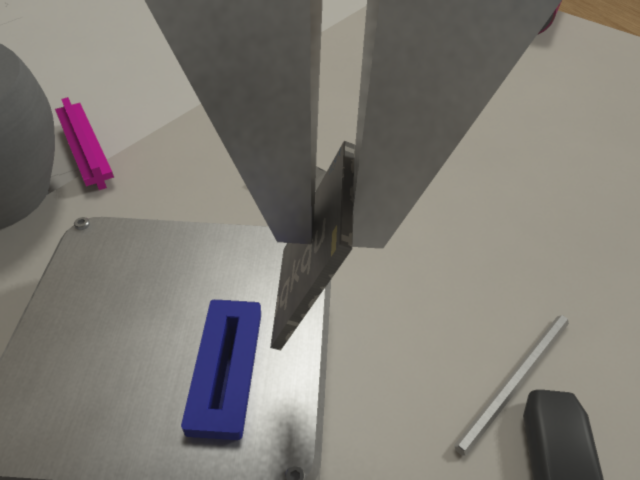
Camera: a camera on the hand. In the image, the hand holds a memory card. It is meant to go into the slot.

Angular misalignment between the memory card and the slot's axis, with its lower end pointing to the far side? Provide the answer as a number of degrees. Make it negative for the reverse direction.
+5
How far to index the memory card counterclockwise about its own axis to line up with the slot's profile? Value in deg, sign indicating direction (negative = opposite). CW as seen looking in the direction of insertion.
0
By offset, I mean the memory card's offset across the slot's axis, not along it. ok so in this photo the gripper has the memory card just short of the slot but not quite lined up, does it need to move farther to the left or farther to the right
farther to the left
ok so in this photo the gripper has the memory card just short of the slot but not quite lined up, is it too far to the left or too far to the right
too far to the right
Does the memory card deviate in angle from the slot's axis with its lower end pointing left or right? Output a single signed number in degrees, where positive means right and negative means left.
-20
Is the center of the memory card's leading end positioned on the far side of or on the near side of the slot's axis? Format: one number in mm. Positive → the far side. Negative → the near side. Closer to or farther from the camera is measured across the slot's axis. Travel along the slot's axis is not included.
-6
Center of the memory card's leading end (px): [281, 297]
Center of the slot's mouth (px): [224, 359]
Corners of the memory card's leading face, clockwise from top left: [283, 250], [292, 252], [280, 351], [269, 348]
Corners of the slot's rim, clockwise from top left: [226, 316], [238, 317], [221, 409], [207, 408]
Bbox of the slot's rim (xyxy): [207, 316, 238, 409]
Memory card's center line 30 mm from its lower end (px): [343, 197]
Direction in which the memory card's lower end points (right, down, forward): [-0.38, 0.61, 0.70]
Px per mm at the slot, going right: 4.2
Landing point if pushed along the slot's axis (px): [285, 371]
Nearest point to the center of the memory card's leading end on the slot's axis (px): [208, 284]
